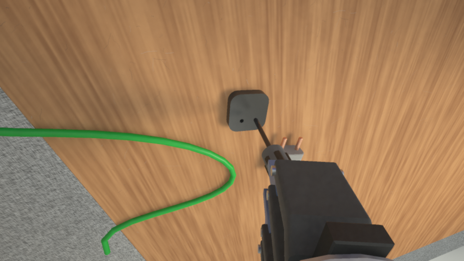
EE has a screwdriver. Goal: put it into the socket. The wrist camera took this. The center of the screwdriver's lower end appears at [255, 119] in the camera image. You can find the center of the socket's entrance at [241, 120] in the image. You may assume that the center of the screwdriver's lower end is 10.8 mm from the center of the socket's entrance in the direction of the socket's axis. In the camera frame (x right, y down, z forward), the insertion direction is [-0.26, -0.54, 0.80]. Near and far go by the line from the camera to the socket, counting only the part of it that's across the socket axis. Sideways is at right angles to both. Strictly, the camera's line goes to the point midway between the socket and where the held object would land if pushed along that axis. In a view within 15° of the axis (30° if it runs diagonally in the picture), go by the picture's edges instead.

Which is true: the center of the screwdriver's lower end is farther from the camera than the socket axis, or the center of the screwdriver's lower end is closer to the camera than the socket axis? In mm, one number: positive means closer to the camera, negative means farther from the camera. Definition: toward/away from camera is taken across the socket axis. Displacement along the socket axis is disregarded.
1
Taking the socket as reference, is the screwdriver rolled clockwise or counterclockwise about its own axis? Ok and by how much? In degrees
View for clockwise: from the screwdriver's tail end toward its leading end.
Hard to tell from this view: somewhere between 37° clockwise and 34° counterclockwise. I'd look again from closer, or from another side.
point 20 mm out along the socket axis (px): [249, 133]
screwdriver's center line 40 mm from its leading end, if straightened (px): [275, 147]
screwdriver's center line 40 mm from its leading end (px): [270, 149]
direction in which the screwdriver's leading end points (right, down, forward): [-0.18, -0.57, 0.80]
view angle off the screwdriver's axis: 37°
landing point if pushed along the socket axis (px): [251, 113]
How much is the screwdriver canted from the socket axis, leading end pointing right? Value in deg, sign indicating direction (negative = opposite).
5
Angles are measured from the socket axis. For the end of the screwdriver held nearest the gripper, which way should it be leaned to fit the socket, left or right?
right
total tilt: 5°
